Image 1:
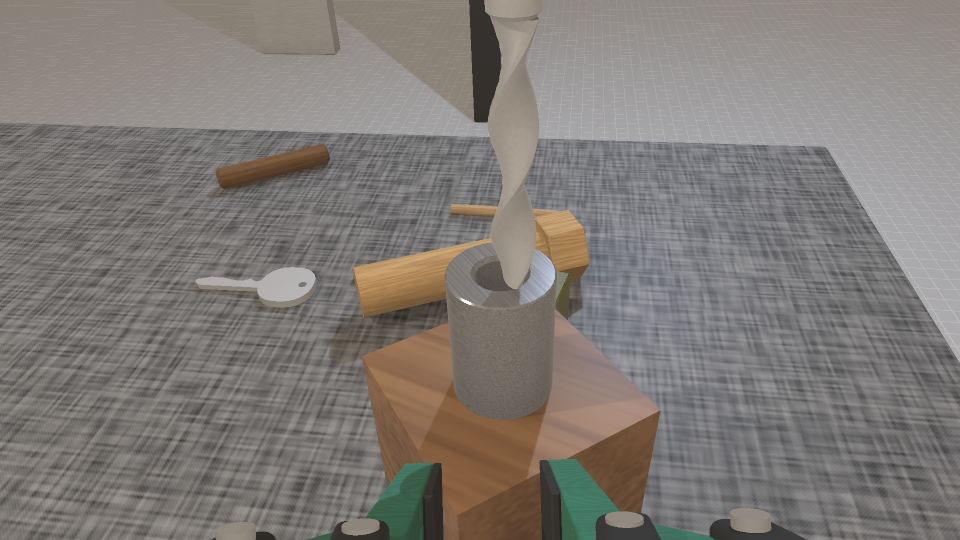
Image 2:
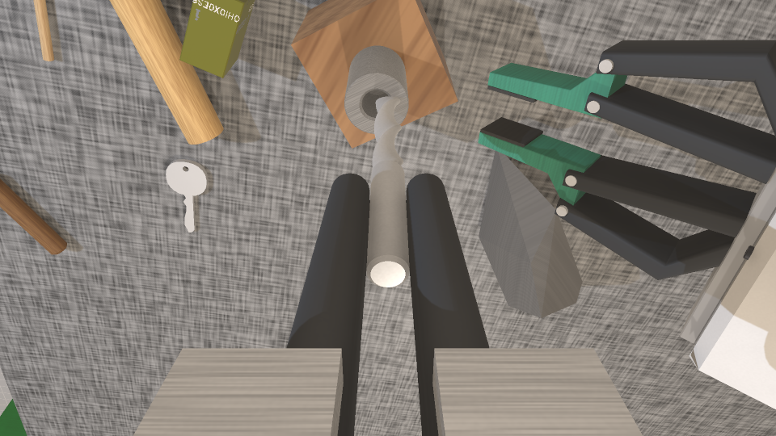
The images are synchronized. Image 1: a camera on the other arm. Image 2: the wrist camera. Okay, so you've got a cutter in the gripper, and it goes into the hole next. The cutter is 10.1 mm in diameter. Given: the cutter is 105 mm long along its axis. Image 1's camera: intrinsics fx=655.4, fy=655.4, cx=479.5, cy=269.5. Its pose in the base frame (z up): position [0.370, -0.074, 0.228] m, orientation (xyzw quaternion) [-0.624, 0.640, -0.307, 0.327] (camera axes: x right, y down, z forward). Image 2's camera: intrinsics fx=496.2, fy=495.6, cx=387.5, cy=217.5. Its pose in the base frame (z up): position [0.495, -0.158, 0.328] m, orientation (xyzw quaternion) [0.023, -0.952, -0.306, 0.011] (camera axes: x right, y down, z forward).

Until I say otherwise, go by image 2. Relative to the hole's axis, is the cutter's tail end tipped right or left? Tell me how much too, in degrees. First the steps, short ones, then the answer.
Leading end at [387, 101]
50 mm back along its center line: [387, 161]
If it were straight, that would be at [389, 162]
The difference has a component of 1.1 px left
At about 3.1 px/mm, that's 1.1 / 3.1 = 0.4 mm
Its tail end leans asin(0.4 / 50) = 0° that way
=> 0°
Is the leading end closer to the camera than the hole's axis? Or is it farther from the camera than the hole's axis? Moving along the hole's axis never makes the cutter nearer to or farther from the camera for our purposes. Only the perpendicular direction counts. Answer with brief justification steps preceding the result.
Image 2: leading end at [387, 101], hole at [376, 105]
Image 1: leading end at [512, 275], hole at [500, 272]
Let g be the gap along the axis, d the offset away from image 2's camera, and s the offset to the right in image 2
s ≈ 4.7 mm
In image 2 it looks -1.5 mm out along the axis: 0.39 g + 0.92 d - 0.03 s = -1.5
In image 1 it looks -0.8 mm out along the axis: 0.8 g - 0.04 d - 0.6 s = -0.8
Solving: g = 2.4 mm, d = -2.5 mm
=> closer
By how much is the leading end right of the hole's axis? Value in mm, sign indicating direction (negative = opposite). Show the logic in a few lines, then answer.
Leading end at [387, 101], hole at [376, 105]
Gap along the axis ≈ 2.3 mm
Pushed straight in, it lands at [387, 99]
Its miss has a component of 11.4 px right
Scale that way ≈ 2.44 px/mm
Offset = 11.4 / 2.44 = 4.7 mm
=> 4.7
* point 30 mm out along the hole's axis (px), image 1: [498, 158]
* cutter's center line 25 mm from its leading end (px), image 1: [513, 178]
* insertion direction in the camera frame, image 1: [0.04, 0.80, 0.60]
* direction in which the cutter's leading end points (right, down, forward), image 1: [0.03, 0.81, 0.59]
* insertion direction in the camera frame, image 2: [-0.01, -0.58, 0.81]
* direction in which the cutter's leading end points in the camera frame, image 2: [0.00, -0.58, 0.82]
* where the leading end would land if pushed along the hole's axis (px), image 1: [512, 283]
